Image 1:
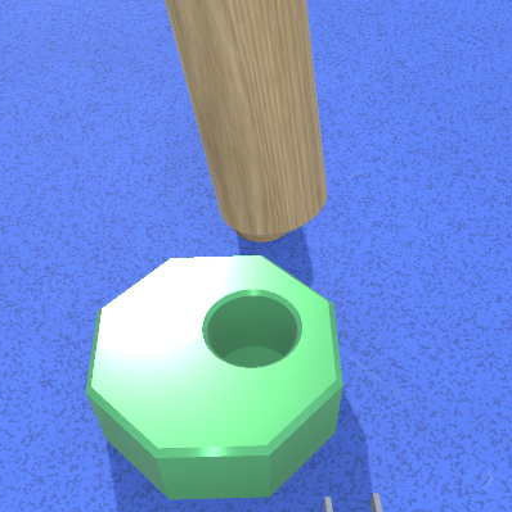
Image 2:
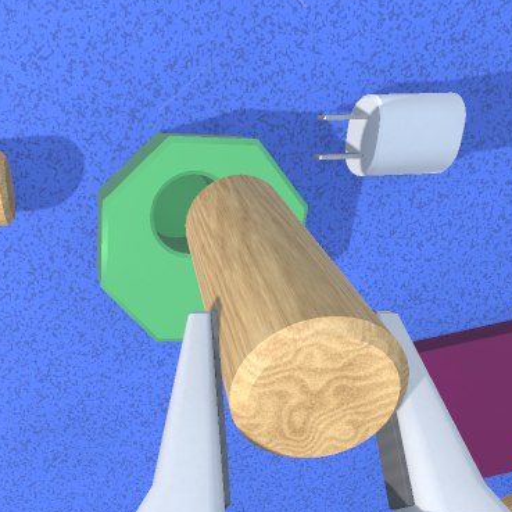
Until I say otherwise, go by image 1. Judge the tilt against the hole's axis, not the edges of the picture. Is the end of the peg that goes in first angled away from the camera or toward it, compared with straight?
toward

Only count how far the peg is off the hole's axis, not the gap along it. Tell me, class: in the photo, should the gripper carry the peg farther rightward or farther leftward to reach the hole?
It should carry it farther leftward.

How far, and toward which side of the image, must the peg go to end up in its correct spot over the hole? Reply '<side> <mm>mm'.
left 6.2mm

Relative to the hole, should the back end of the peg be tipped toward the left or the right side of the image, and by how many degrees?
Toward the right side, 9 degrees

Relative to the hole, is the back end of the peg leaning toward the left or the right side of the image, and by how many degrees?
Toward the left side, 9 degrees

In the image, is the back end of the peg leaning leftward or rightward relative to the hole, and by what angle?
Leftward, 9°
